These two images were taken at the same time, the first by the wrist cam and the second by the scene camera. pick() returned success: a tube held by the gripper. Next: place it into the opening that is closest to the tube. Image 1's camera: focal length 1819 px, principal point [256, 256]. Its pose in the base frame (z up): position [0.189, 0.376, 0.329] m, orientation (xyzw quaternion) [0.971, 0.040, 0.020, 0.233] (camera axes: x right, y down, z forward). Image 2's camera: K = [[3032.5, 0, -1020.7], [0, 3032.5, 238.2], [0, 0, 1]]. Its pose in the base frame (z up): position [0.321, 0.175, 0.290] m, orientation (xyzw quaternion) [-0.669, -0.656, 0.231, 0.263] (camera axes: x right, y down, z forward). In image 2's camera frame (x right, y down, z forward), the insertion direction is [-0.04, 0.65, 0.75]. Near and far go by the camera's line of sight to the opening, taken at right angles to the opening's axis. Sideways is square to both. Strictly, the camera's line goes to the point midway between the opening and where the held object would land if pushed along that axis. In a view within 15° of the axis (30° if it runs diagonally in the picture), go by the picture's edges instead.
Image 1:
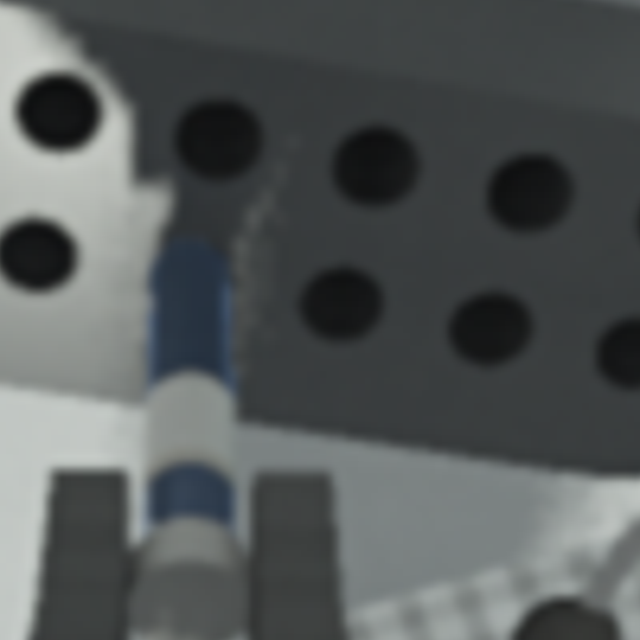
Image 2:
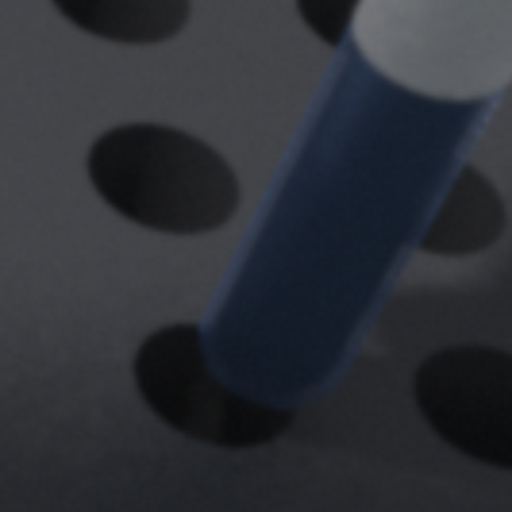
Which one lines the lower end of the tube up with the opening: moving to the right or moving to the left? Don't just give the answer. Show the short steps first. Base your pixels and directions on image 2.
Tip at [266, 357], opening at [214, 384]
Gap along the axis ≈ 2.5 mm
Pushed straight in, it lands at [253, 380]
Its miss has a component of 32.7 px to the right
Scale that way ≈ 15.5 px/mm
Offset = 32.7 / 15.5 = 2.1 mm
So: left
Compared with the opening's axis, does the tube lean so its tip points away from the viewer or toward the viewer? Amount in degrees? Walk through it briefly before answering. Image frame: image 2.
Tip at [266, 357]
30 mm back along its center line: [427, 56]
If it were straight, that would be at [441, 51]
The difference has a component of 10.0 px toward the viewer
At about 10.65 px/mm, that's 10.0 / 10.65 = 0.9 mm
Its rear end leans asin(0.9 / 30) = 2° that way, so its tip points away from the viewer
So: 2° away
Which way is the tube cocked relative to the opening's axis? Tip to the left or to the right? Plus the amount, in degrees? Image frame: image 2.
1° right
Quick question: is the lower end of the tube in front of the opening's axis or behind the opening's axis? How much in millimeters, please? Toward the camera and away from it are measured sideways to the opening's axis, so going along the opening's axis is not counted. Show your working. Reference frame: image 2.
Image 2: tip at [266, 357], opening at [214, 384]
Image 1: tip at [189, 269], opening at [190, 280]
Let g be the gap along the axis, d the offset away from image 2's camera, and s the offset to the right in image 2
s ≈ 2.1 mm
In image 2 it looks 3.2 mm out along the axis: 0.7 g + 0.71 d = 3.2
In image 1 it looks -1.4 mm out along the axis: 0.47 g - 0.57 d - 0.68 s = -1.4
Solving: g = 2.5 mm, d = 2.0 mm
So: 2.0 mm behind
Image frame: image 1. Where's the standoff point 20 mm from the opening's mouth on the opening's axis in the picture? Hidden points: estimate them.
[188, 362]
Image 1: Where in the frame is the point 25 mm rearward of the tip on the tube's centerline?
[189, 380]
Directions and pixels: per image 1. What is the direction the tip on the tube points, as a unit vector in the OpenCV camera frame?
[-0.03, -0.49, 0.87]
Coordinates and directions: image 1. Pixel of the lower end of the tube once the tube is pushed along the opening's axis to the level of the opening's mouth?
[189, 259]
